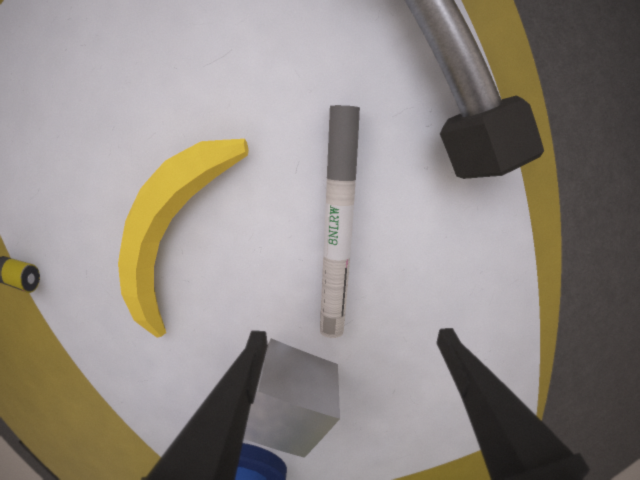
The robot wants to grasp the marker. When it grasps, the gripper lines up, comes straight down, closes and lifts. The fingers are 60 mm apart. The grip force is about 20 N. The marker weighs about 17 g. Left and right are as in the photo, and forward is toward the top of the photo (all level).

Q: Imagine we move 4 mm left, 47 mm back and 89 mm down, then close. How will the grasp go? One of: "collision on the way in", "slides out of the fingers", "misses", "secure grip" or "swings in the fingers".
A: secure grip

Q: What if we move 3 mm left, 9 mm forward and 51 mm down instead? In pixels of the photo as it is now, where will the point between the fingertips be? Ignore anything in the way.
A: (341, 259)

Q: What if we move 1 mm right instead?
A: (357, 339)

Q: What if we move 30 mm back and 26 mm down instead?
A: (346, 358)

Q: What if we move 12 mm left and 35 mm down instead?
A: (321, 291)

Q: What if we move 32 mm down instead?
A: (348, 294)

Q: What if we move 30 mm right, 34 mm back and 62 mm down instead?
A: (394, 321)

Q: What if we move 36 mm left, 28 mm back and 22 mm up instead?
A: (249, 435)

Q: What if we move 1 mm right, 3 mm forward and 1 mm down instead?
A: (357, 331)
